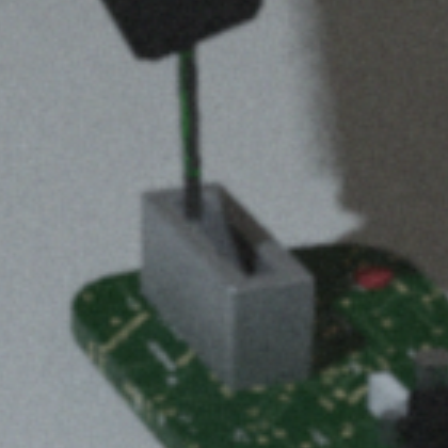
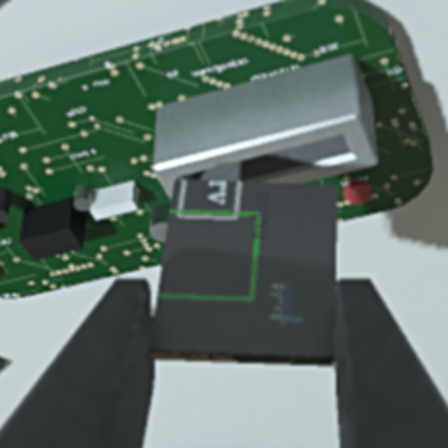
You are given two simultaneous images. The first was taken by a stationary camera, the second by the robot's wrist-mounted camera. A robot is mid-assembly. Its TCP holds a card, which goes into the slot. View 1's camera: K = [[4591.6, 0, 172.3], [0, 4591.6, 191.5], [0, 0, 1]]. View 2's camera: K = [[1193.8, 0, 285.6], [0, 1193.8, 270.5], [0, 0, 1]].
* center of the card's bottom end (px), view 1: [191, 177]
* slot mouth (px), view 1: [225, 233]
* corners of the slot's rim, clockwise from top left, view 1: [173, 197], [205, 192], [279, 270], [246, 275]
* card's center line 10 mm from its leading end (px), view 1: [188, 105]
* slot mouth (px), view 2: [265, 167]
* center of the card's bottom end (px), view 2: [256, 186]
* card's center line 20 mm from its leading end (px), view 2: [247, 289]
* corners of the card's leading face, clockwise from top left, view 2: [174, 178], [338, 183], [338, 194], [175, 188]
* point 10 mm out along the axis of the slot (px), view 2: [266, 215]
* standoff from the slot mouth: 8 mm
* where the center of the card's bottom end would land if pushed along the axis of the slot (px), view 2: [256, 146]
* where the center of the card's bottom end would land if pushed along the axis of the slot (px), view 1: [190, 237]
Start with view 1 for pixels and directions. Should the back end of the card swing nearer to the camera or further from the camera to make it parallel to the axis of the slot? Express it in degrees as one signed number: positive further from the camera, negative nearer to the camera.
4
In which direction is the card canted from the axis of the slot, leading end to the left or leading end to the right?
right
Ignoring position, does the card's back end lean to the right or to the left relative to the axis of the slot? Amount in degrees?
left, 2 degrees
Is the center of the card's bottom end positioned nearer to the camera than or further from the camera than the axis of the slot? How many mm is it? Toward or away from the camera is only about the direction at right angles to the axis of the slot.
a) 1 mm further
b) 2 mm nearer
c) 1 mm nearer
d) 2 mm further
b
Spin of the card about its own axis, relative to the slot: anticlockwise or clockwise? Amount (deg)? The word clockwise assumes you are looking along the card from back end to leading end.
clockwise, 19 degrees
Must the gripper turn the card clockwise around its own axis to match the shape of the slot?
no
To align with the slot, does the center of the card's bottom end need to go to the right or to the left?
right
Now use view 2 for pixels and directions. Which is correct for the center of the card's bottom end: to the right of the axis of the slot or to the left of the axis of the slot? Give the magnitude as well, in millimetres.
left, 1 mm
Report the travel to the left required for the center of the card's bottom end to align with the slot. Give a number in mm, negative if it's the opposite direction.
-1
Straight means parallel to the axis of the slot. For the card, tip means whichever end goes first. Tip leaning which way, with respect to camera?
Away from the camera.
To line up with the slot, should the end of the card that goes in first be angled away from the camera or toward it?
toward
